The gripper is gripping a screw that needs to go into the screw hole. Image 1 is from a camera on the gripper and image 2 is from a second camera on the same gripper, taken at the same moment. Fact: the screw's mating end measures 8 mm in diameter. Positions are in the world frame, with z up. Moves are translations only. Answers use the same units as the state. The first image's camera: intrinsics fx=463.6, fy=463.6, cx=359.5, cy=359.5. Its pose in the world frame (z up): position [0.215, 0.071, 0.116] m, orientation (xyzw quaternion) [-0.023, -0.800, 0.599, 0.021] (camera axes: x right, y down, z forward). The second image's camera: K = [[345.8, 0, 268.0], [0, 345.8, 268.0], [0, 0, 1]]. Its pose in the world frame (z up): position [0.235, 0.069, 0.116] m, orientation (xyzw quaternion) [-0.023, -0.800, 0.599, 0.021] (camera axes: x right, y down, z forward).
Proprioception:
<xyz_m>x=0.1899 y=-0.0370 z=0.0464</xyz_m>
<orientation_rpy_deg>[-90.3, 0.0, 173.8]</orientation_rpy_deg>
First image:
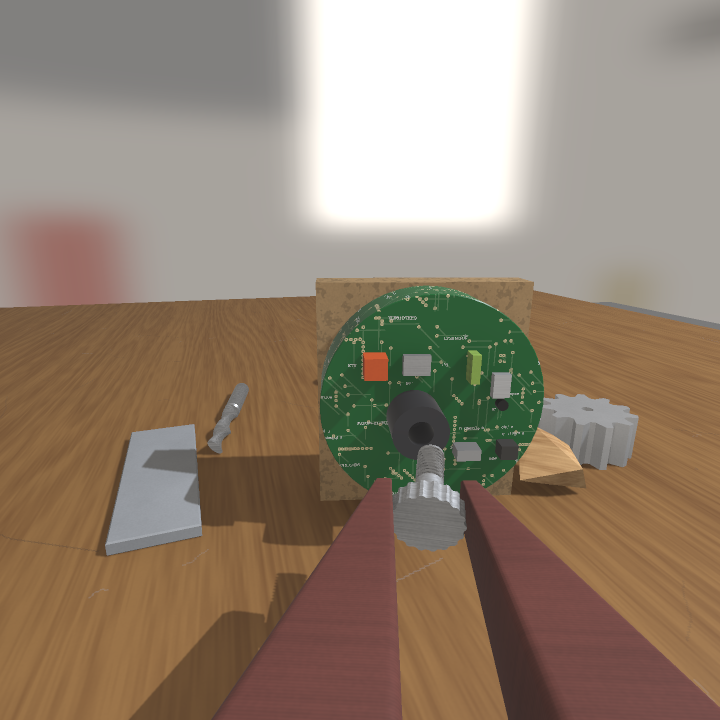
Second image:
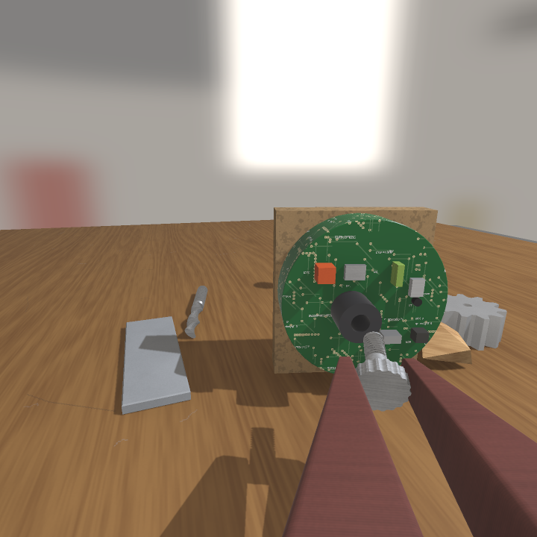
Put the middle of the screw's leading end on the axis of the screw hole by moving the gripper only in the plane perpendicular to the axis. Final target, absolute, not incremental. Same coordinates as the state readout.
x=0.1898 y=-0.0370 z=0.0456
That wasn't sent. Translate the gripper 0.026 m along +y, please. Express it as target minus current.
x=0.0000 y=0.0260 z=0.0000
